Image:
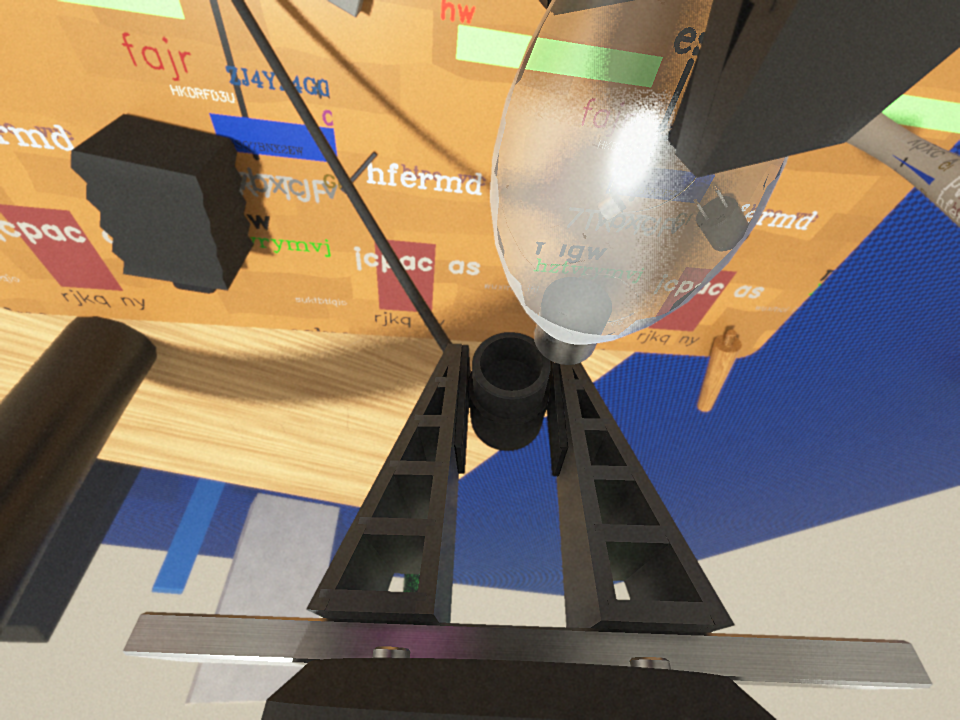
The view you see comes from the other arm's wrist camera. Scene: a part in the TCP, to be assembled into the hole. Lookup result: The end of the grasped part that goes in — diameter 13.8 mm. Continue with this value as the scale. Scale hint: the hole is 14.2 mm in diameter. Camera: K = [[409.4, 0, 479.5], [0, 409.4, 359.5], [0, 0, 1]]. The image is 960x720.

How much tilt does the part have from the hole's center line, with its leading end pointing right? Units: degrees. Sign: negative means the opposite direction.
-3

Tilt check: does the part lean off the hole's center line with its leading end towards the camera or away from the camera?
towards

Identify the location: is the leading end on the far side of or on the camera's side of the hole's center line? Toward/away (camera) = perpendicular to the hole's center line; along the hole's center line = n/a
far side

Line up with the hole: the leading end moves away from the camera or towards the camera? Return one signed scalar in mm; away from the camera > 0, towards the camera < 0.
-6
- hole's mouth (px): [511, 363]
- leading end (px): [563, 340]
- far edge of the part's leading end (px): [567, 318]
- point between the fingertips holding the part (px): [660, 57]
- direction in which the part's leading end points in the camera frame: [-0.04, 0.55, 0.83]
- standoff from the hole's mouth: 3 mm
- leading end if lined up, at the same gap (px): [511, 354]
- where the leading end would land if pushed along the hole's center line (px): [561, 348]
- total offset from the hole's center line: 12 mm
